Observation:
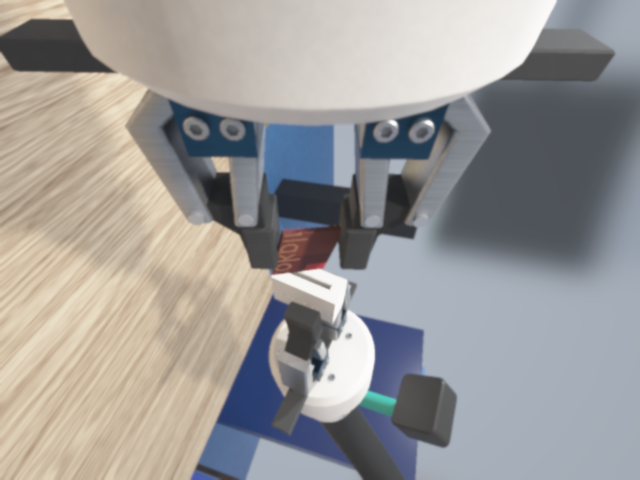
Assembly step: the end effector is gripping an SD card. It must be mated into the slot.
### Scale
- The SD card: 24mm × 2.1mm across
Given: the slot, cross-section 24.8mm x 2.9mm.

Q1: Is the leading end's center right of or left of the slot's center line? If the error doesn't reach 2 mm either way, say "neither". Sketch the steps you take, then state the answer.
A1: Leading end at x=298, y=270, slot at x=309, y=278
Gap along the axis ≈ 24.5 mm
Pushed straight in, it lands at x=299, y=296
Its miss has a component of 10.2 px left
Scale that way ≈ 1.9 px/mm
Offset = 10.2 / 1.9 = 5.4 mm
=> Left
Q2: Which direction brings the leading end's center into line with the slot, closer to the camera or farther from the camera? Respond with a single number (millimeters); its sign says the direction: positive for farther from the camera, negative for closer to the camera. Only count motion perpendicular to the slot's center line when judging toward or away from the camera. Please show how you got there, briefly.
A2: Leading end at x=298, y=270, slot at x=309, y=278
Gap along the axis ≈ 24.5 mm
Pushed straight in, it lands at x=299, y=296
Its miss has a component of 18.0 px closer to the camera
Scale that way ≈ 1.64 px/mm
Offset = 18.0 / 1.64 = 11.0 mm
=> 11.0
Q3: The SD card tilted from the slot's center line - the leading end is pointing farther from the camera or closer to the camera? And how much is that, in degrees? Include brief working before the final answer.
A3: Leading end at x=298, y=270
30 mm back along its center line: x=313, y=232
If it were straight, that would be at x=296, y=225
The difference has a component of 6.0 px closer to the camera
At about 2.01 px/mm, that's 6.0 / 2.01 = 3.0 mm
Its back end leans asin(3.0 / 30) = 6° that way, so its leading end points farther from the camera
=> 6 deg farther
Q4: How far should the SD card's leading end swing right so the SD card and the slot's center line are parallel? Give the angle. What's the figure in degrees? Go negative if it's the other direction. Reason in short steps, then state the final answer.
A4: Leading end at x=298, y=270
30 mm back along its center line: x=313, y=232
If it were straight, that would be at x=296, y=225
The difference has a component of 17.1 px right
At about 2.69 px/mm, that's 17.1 / 2.69 = 6.4 mm
Its back end leans asin(6.4 / 30) = 12° that way, so its leading end points left
=> 12
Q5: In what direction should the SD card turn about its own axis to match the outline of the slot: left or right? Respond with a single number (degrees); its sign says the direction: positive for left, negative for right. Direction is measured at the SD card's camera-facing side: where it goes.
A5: 41
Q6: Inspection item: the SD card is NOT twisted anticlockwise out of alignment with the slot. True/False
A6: False
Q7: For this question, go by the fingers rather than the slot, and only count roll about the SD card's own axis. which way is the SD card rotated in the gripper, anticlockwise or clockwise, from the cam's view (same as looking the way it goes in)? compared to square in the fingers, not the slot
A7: anticlockwise
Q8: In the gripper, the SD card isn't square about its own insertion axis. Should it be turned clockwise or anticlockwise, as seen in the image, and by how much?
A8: clockwise, 15°
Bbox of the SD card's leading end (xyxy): [271, 265, 323, 275]
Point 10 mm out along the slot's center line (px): x=309, y=268
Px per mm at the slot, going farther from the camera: 1.6
